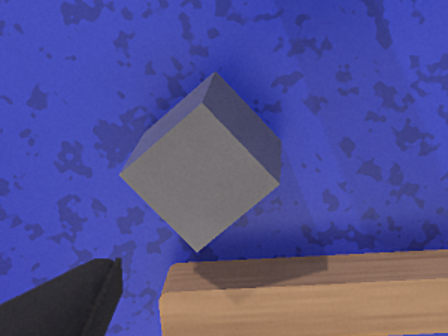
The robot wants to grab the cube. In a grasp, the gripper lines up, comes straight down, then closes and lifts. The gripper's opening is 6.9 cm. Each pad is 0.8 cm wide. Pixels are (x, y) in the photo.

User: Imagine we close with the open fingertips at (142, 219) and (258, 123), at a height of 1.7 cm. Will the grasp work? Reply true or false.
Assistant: true
